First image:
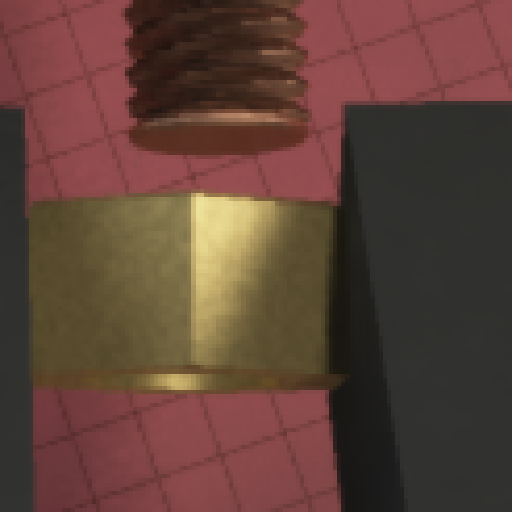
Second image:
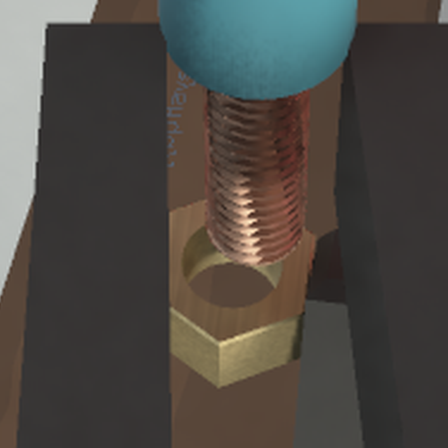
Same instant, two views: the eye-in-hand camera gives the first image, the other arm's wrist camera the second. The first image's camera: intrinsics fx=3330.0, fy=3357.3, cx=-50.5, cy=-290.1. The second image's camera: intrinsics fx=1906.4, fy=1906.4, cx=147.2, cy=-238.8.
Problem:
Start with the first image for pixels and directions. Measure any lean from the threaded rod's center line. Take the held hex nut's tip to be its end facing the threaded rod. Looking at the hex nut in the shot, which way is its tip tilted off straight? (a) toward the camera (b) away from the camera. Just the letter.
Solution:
a

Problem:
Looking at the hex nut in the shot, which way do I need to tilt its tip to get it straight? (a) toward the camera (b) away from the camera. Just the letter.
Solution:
b

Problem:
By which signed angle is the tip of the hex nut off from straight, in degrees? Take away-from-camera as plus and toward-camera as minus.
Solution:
-2°

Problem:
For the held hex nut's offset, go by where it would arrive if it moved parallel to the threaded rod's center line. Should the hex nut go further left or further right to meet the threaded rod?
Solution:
right

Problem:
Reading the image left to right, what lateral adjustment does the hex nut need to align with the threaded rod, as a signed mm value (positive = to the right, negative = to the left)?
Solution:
+2.0 mm

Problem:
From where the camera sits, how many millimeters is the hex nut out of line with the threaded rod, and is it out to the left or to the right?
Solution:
2.0 mm, to the left

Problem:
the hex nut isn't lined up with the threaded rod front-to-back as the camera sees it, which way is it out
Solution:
forward, toward the camera

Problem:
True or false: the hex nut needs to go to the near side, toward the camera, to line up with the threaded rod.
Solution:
False

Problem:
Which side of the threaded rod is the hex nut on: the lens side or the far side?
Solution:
the lens side
